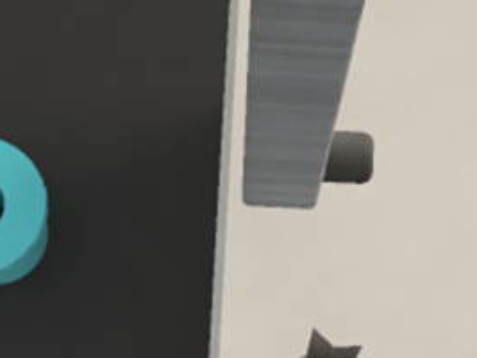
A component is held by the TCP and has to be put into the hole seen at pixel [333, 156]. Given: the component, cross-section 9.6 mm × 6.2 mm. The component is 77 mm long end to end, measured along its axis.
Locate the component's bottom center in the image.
(280, 184)

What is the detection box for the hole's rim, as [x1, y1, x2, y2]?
[292, 128, 374, 184]

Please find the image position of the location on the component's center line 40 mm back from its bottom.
(298, 49)

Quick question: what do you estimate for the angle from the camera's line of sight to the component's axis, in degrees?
19°

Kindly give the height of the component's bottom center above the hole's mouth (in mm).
11.0 mm

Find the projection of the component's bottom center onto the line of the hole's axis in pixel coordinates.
(336, 126)

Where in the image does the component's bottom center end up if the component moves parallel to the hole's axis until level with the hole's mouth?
(281, 210)

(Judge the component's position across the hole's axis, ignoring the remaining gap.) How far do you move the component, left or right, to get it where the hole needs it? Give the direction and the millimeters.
7.0 mm right

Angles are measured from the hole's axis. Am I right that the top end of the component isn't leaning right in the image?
No

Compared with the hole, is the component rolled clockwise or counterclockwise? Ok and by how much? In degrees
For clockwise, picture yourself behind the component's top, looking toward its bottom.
counterclockwise, 1°

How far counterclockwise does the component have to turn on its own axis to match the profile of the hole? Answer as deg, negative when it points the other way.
-1

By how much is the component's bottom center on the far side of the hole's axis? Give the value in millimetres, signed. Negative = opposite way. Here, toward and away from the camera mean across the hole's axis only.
-8.0
